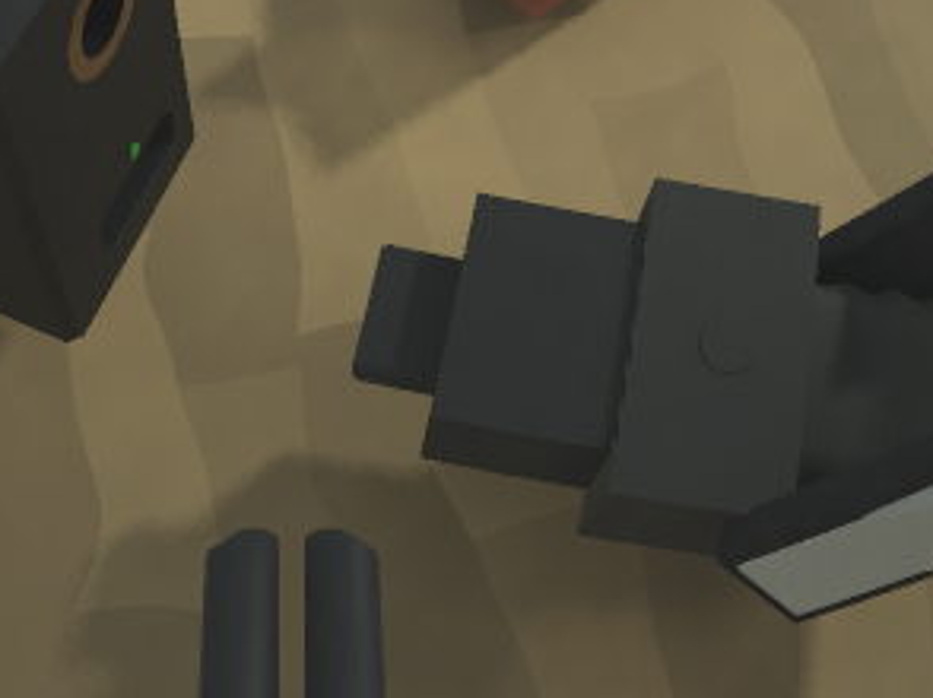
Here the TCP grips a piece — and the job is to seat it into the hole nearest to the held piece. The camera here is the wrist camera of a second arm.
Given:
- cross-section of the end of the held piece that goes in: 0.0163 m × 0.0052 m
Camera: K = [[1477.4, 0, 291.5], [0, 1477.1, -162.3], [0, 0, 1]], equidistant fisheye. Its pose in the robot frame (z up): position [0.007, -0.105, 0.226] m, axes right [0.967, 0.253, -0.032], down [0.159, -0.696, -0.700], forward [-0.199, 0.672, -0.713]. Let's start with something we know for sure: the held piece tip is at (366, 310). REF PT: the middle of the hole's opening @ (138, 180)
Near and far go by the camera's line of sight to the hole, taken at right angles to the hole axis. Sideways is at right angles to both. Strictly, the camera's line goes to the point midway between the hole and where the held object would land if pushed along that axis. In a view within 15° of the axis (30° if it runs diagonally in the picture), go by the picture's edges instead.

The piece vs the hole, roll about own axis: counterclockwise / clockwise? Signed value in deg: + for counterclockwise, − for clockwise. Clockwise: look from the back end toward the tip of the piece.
4
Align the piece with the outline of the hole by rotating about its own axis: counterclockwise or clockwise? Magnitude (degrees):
clockwise, 4°
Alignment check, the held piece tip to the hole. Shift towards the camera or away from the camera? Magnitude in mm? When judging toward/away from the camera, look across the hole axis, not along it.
towards, 2.1 mm
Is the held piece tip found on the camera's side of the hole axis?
no
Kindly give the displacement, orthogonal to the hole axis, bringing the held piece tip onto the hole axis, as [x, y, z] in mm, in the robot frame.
[0.6, 3.8, 4.2]
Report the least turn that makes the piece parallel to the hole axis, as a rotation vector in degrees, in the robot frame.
[0, -2, -9]
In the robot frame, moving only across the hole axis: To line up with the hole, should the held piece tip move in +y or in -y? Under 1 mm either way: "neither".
+y
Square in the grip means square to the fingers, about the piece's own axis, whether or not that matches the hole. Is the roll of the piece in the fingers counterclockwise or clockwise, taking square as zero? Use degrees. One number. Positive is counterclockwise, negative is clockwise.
19
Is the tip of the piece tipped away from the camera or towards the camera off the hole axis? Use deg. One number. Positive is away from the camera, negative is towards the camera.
-6
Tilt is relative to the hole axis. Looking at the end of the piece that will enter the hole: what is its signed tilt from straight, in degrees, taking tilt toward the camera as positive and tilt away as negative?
6°
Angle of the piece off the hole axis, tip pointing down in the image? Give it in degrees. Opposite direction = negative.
7
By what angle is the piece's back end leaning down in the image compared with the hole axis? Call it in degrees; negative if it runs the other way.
-7
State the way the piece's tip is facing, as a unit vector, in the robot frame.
[-1.00, -0.01, 0.04]
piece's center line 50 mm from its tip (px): (784, 386)
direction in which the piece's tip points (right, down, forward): [-0.97, -0.18, 0.16]
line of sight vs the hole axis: 71°
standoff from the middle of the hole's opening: 31.0 mm
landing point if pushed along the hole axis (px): (128, 222)
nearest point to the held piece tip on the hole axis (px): (379, 267)
